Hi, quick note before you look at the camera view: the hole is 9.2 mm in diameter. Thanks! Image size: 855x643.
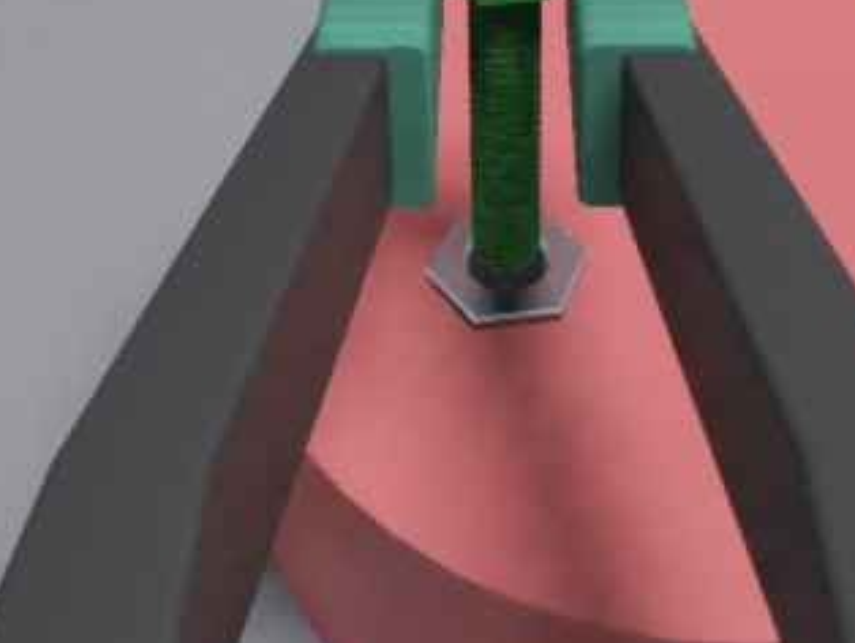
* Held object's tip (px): (506, 246)
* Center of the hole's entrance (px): (507, 257)
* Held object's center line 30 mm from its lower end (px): (504, 33)
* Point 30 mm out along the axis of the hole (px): (505, 50)
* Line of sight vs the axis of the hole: 45°
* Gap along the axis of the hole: 3.8 mm
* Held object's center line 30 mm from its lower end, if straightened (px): (504, 33)
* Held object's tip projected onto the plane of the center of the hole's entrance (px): (506, 271)

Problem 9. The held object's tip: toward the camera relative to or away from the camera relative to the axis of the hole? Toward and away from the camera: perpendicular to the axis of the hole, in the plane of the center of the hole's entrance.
Toward
